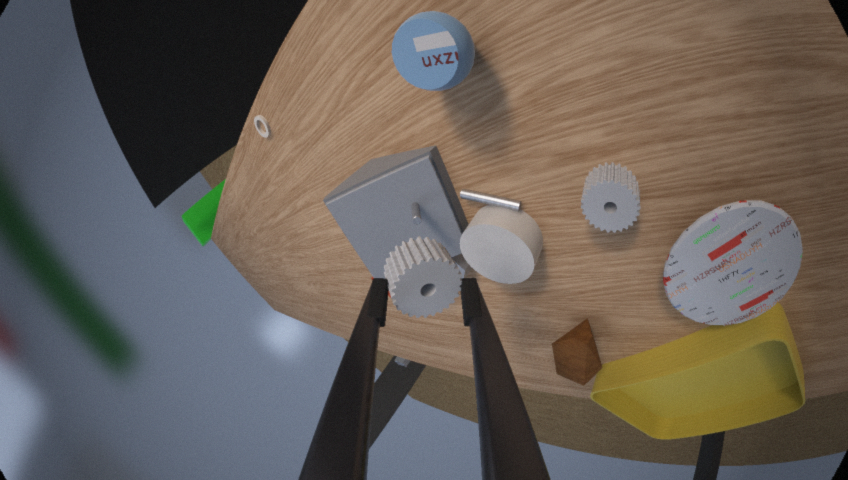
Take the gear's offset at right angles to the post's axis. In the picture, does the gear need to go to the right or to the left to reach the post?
It needs to go to the right.
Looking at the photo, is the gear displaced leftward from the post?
Yes
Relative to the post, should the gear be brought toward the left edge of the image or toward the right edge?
It should be brought toward the right edge.
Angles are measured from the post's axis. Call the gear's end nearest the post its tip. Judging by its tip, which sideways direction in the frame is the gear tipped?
Left
